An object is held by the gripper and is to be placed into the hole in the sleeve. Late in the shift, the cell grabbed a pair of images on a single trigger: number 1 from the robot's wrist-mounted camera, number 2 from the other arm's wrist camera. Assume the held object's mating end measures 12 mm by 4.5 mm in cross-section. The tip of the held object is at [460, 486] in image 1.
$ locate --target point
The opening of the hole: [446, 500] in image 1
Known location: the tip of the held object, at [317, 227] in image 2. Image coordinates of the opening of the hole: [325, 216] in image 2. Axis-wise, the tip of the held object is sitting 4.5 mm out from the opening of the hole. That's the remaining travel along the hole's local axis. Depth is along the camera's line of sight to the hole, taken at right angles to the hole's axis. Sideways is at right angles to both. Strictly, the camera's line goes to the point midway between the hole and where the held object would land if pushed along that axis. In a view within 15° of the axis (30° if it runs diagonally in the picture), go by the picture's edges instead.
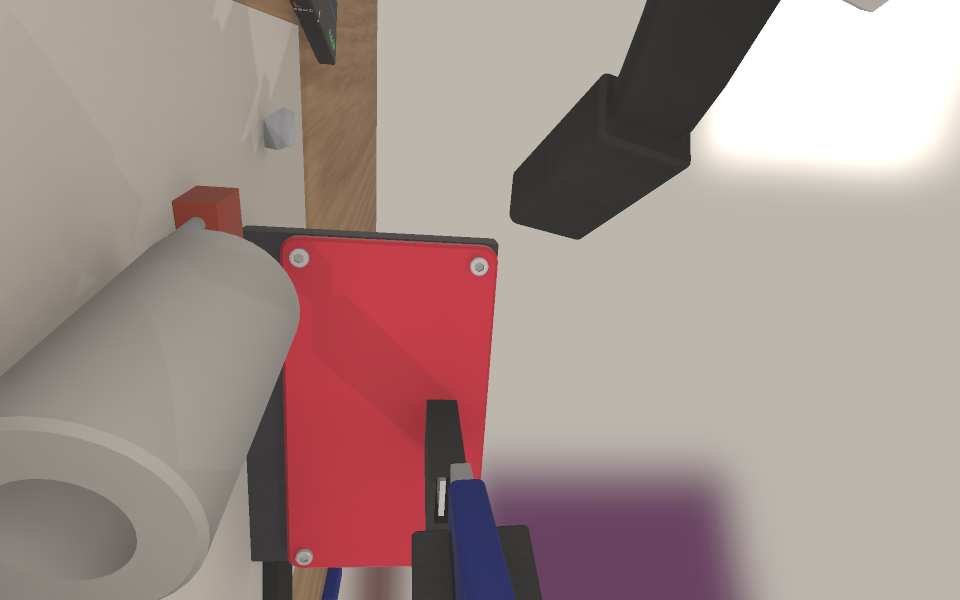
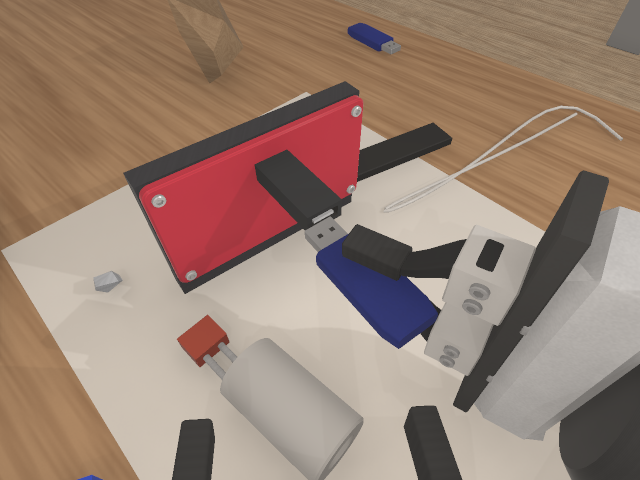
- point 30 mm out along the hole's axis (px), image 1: [453, 597]
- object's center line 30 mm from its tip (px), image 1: [477, 581]
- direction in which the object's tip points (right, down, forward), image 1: [-0.14, -0.24, 0.96]
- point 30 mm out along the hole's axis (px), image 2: [375, 266]
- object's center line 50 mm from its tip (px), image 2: [410, 322]
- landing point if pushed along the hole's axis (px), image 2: [310, 220]
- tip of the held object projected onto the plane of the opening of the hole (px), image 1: [458, 475]
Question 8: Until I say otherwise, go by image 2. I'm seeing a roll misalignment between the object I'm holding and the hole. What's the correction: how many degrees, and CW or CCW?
2° CW
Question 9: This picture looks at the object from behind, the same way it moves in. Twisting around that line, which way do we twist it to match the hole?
Clockwise.
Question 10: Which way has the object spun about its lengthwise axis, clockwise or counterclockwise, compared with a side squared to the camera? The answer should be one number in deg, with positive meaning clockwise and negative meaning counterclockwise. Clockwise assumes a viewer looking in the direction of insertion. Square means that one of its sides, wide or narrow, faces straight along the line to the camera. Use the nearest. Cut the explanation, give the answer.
24
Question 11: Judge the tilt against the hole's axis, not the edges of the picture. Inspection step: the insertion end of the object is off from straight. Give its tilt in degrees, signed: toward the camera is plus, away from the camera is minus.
-2°
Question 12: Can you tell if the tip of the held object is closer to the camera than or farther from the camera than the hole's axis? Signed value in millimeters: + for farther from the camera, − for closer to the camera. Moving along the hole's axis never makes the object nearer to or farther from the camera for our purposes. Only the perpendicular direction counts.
-5.6
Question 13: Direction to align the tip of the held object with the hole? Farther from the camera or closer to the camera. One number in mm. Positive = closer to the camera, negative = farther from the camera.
-5.6
